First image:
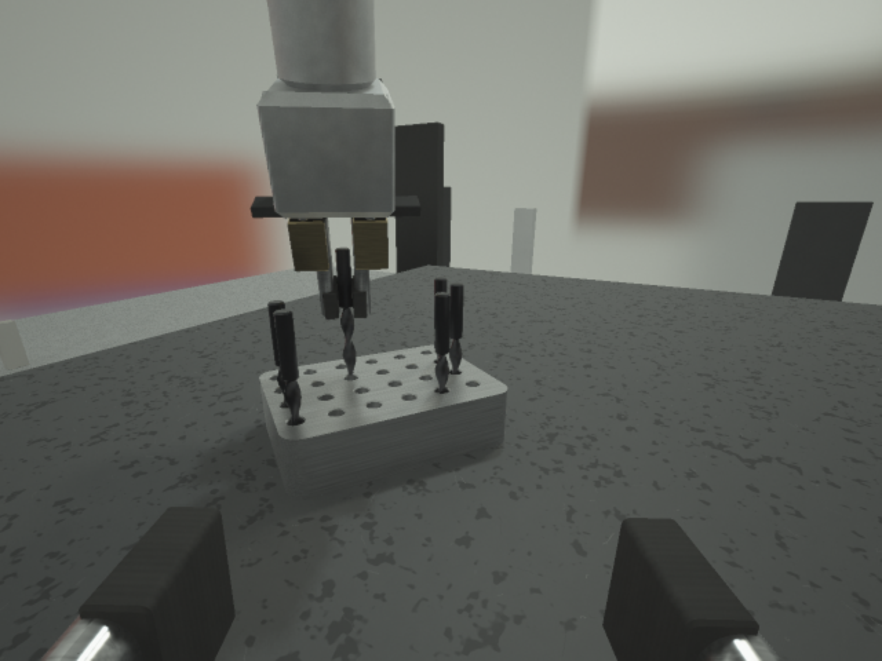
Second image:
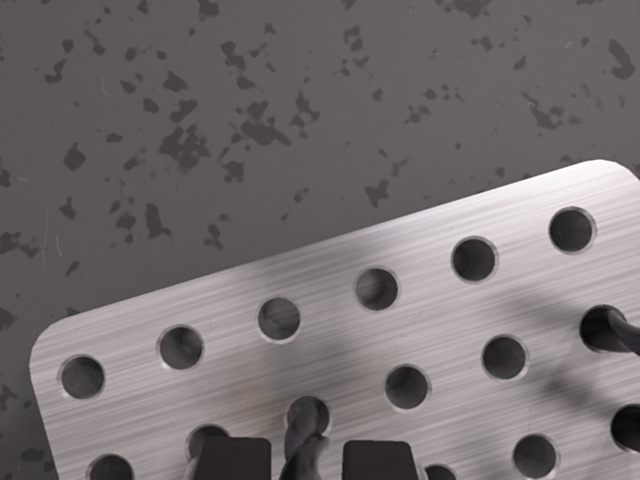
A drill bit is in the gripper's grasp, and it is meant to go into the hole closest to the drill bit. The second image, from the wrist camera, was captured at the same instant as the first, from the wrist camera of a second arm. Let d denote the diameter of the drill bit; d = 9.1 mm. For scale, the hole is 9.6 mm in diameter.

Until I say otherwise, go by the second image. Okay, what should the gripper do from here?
It's lined up and straight, so guide it straight in.
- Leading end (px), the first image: (350, 372)
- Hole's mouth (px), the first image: (351, 377)
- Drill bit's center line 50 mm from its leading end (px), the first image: (345, 300)
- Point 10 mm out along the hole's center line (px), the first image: (350, 363)
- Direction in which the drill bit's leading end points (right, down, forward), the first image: [0.00, 0.94, 0.34]
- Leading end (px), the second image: (308, 424)
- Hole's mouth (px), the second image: (308, 418)
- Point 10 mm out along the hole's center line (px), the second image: (308, 433)
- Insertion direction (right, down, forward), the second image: [0.00, 0.03, 1.00]
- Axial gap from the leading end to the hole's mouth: 3.4 mm
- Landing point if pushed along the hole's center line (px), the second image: (308, 419)
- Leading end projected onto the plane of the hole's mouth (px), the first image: (351, 377)

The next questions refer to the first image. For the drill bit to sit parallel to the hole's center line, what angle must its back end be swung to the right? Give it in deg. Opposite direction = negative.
0
